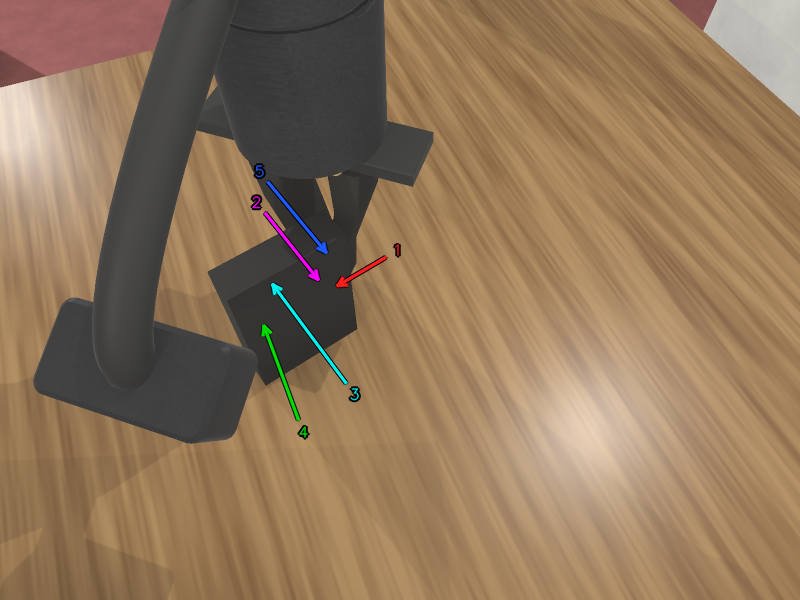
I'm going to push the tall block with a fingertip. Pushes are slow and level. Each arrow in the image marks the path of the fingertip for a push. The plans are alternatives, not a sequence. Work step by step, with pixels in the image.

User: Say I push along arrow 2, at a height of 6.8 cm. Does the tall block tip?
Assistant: Center of mass: (292, 304)
Path: (265, 213) to (317, 279)
The push is 6.8 cm up, and the edge of the base is 0.9 cm past the center of mass.
Tipping takes table friction over about 0.1, and most tables have more.
Answer: Yes.

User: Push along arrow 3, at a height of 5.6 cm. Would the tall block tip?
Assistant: Center of mass: (292, 304)
Path: (345, 382) to (273, 284)
The push is 5.6 cm up, and the edge of the base is 0.8 cm past the center of mass.
Tipping takes table friction over about 0.1, and most tables have more.
Answer: Yes
